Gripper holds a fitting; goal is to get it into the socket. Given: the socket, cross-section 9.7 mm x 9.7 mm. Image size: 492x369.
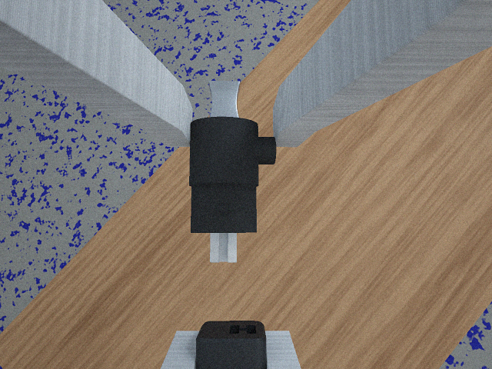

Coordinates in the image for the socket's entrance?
[242, 329]
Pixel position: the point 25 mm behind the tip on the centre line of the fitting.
[224, 191]
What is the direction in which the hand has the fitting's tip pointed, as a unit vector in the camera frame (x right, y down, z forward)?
[0.00, 0.99, -0.14]
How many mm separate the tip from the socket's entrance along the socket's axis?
25.7 mm
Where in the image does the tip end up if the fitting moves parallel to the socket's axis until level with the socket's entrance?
[223, 337]
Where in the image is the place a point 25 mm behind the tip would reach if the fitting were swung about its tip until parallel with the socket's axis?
[224, 191]
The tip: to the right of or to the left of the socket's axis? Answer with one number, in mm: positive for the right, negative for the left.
-7.0
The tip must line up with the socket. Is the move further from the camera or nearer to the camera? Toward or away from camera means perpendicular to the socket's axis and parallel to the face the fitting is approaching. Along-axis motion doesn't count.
Further
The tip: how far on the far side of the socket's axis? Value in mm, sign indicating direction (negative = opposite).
-8.2
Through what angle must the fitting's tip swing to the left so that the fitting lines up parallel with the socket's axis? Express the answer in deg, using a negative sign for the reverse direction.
0
